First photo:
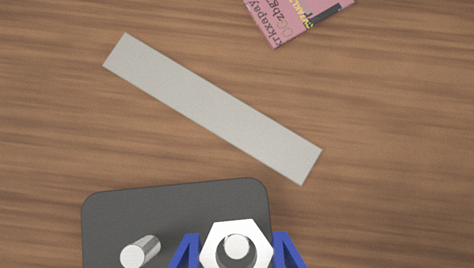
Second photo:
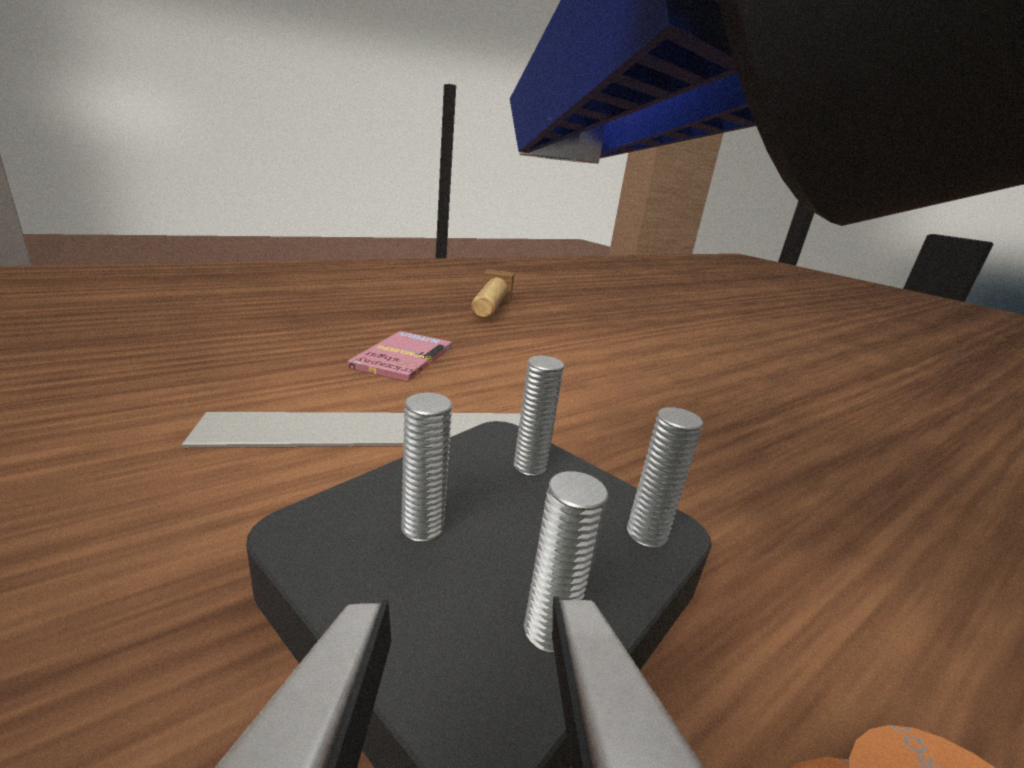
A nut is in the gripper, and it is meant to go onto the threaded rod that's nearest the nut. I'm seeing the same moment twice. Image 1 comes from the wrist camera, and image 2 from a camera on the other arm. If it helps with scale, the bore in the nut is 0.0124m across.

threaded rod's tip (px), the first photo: (236, 246)
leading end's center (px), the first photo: (236, 249)
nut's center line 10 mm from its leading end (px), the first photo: (236, 254)
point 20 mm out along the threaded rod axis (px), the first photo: (236, 253)
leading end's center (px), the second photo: (558, 159)
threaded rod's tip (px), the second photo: (546, 362)
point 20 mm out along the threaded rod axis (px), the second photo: (555, 300)
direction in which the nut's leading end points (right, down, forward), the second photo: [-0.10, 0.91, 0.41]
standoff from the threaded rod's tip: 57.9 mm
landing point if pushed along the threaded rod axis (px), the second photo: (531, 355)
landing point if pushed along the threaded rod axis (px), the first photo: (235, 232)
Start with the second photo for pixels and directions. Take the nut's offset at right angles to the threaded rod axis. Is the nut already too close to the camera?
No
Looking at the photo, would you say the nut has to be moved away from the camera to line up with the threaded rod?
No
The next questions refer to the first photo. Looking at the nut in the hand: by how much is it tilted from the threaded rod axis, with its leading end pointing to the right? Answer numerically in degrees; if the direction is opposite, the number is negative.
0.0
